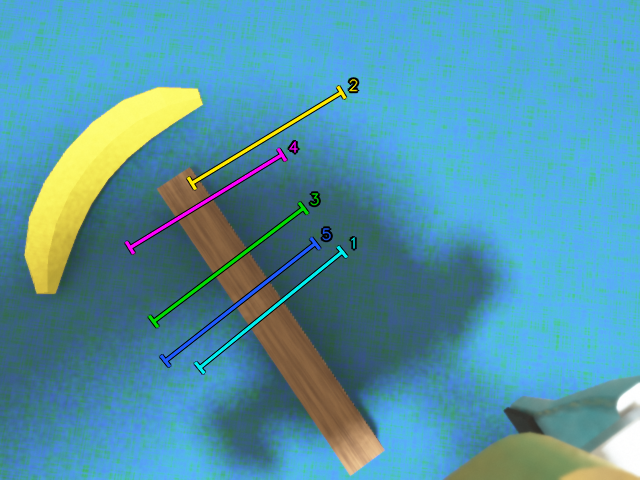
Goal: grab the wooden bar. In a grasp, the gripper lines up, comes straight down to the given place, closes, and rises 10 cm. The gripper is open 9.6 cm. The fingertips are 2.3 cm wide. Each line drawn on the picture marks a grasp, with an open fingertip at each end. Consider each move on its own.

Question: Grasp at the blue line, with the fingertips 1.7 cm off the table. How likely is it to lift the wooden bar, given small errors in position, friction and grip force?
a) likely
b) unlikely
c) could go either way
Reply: a

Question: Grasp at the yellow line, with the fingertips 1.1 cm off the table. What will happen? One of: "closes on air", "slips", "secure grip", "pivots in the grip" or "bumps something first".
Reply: bumps something first
